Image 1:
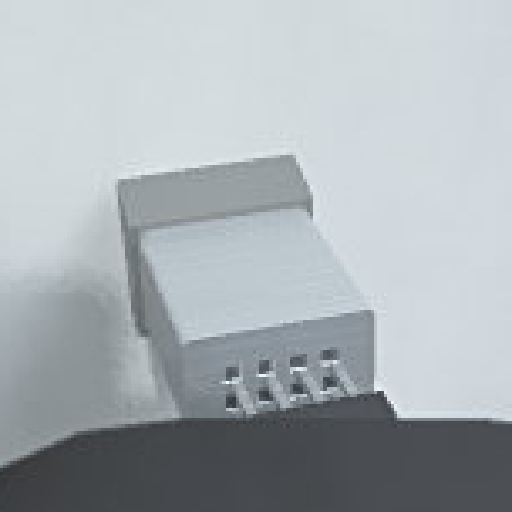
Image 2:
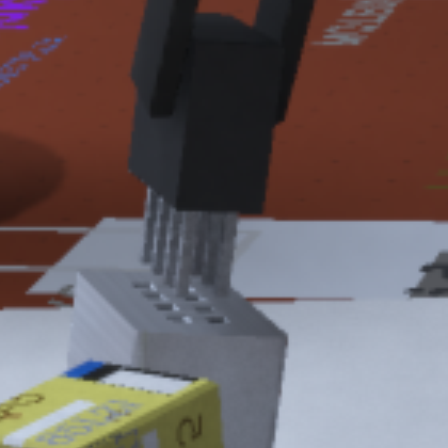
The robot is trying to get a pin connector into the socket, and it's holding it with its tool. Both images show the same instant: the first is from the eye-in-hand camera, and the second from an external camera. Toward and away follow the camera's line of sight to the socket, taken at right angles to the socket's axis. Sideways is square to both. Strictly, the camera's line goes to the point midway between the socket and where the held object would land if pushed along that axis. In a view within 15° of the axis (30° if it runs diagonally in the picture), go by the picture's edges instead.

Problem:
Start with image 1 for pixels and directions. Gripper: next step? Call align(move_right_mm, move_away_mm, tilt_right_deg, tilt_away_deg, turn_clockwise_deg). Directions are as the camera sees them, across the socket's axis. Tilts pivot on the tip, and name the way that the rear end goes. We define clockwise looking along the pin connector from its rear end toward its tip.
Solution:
align(0.0, 0.0, 0, 0, 0)
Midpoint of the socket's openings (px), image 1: (282, 379)
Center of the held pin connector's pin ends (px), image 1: (287, 390)
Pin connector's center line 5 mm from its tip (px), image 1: (297, 409)
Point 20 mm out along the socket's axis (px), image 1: (322, 458)
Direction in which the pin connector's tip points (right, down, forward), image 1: [-0.31, -0.58, 0.75]
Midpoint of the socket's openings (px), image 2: (179, 302)
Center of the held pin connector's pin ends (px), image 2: (182, 279)
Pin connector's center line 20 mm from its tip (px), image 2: (201, 124)
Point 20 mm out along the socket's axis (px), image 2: (198, 148)
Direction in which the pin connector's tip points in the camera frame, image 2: [-0.08, 0.97, 0.24]
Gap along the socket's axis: 3 mm
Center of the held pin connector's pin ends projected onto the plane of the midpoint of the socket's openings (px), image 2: (179, 302)
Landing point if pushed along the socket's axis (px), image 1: (281, 379)
